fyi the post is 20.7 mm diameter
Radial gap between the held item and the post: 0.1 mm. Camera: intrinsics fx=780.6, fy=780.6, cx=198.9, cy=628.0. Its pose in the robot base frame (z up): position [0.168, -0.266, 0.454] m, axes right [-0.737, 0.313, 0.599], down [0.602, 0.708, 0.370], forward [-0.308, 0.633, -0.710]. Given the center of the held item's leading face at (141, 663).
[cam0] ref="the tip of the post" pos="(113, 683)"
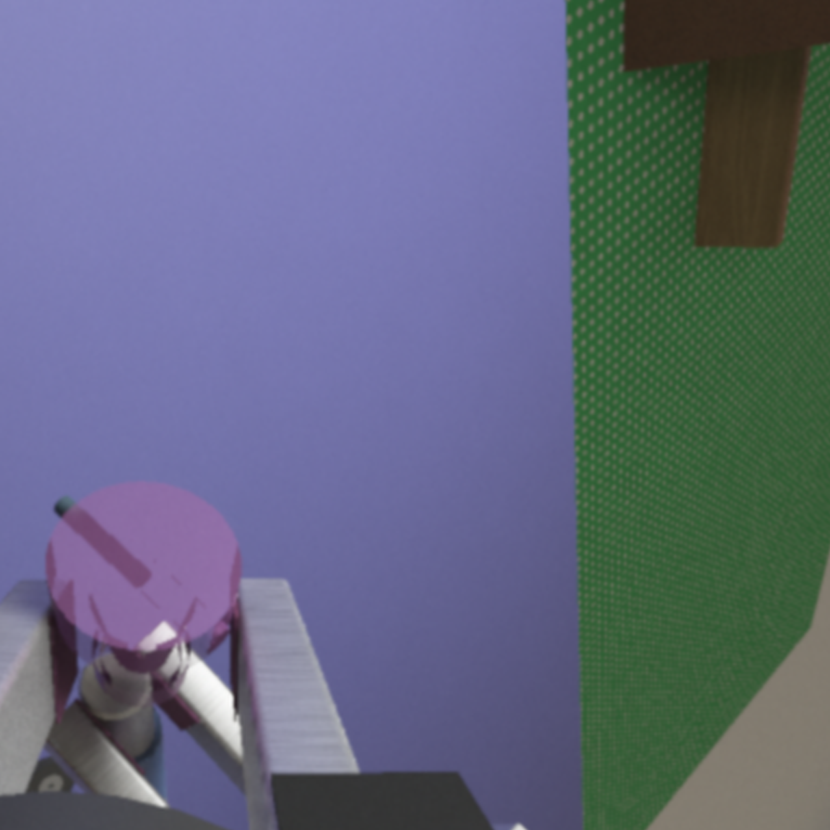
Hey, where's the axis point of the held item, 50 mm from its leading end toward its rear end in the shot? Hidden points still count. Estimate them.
(144, 566)
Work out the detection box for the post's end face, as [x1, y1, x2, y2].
[81, 654, 146, 713]
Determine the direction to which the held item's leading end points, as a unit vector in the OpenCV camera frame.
[-0.08, 0.44, 0.89]
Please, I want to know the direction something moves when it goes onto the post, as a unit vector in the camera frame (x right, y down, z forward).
[-0.02, 0.43, 0.90]
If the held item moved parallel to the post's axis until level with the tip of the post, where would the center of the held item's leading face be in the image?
(143, 683)
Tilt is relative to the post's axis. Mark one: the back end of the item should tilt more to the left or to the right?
left
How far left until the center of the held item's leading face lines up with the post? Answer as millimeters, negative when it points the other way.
8.1
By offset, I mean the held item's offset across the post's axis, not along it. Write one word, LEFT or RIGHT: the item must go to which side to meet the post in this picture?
LEFT
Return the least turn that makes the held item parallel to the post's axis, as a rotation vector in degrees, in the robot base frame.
[2, 1, 2]
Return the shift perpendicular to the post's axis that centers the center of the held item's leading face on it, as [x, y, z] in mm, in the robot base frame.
[6.1, -2.7, -4.8]
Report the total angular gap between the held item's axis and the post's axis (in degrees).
3°
